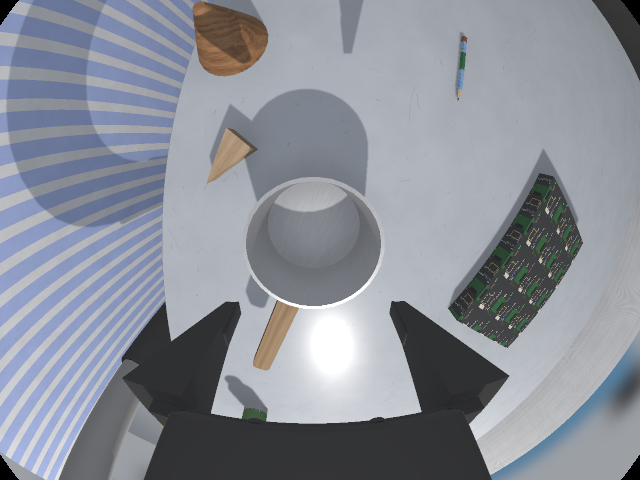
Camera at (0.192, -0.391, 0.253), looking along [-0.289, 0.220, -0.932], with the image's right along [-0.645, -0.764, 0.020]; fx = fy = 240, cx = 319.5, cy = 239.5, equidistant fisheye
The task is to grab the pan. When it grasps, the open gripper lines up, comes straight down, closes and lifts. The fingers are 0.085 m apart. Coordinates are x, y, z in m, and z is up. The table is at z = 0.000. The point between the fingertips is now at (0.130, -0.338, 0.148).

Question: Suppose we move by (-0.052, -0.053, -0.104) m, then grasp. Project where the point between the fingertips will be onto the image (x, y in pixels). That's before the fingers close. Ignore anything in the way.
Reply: (390, 245)

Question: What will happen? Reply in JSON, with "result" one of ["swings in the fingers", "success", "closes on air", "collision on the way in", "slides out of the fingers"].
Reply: {"result": "success"}

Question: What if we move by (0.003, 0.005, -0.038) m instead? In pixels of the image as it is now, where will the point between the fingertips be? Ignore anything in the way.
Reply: (307, 276)

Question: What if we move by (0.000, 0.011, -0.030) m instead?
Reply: (302, 290)

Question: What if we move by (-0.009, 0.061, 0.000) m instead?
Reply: (255, 360)

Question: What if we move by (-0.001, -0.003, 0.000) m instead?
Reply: (320, 307)
